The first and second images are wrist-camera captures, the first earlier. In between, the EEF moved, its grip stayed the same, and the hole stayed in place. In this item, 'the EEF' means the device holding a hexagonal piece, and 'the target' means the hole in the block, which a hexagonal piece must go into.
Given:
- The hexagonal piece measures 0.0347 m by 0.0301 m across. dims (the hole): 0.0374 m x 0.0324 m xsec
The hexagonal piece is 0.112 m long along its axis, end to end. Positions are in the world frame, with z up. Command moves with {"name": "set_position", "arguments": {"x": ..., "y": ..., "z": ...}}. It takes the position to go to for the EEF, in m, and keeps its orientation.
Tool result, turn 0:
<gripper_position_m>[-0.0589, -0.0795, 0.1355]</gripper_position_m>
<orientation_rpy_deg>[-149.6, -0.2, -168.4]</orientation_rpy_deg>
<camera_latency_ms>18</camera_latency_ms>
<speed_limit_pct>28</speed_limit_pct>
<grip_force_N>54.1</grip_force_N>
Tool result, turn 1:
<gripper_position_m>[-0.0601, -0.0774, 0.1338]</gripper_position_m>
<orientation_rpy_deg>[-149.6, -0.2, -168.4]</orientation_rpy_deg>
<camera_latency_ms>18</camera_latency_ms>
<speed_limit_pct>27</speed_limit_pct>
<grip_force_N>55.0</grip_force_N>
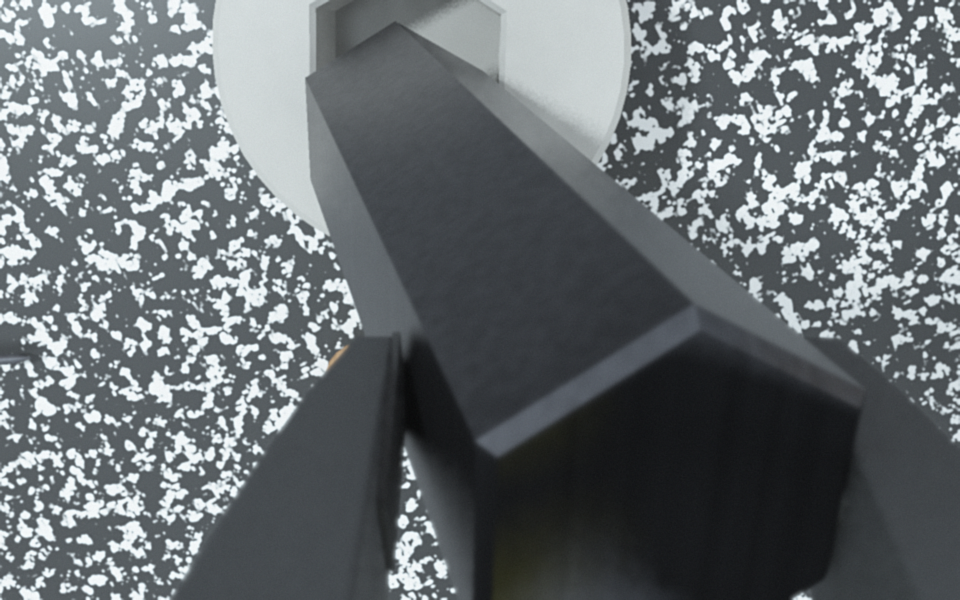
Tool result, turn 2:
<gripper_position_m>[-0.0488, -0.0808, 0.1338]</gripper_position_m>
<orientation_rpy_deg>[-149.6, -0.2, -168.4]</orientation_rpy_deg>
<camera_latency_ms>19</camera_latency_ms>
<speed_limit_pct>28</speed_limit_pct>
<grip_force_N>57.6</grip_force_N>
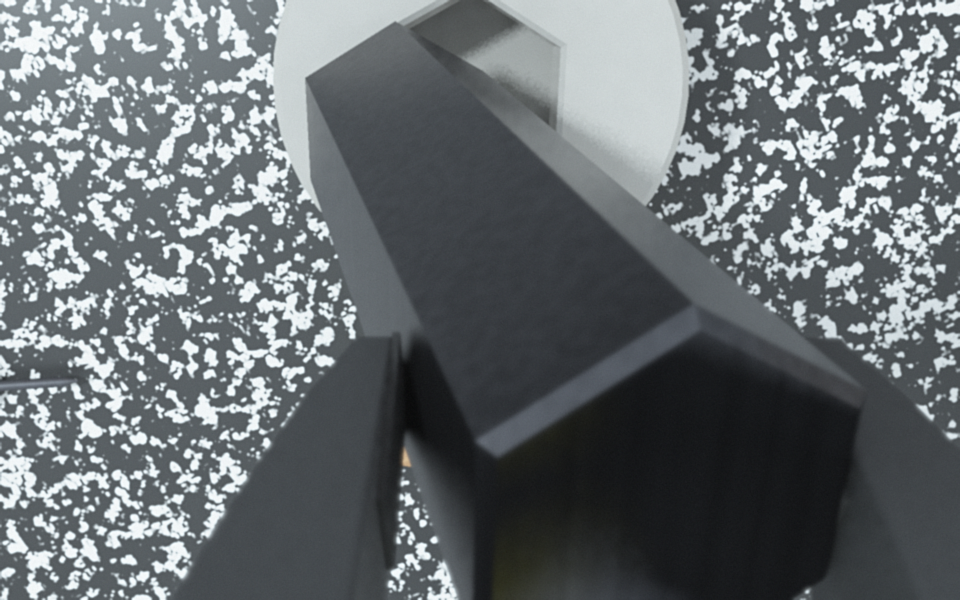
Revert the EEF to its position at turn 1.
{"name": "set_position", "arguments": {"x": -0.0601, "y": -0.0774, "z": 0.1338}}

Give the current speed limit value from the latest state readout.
28%
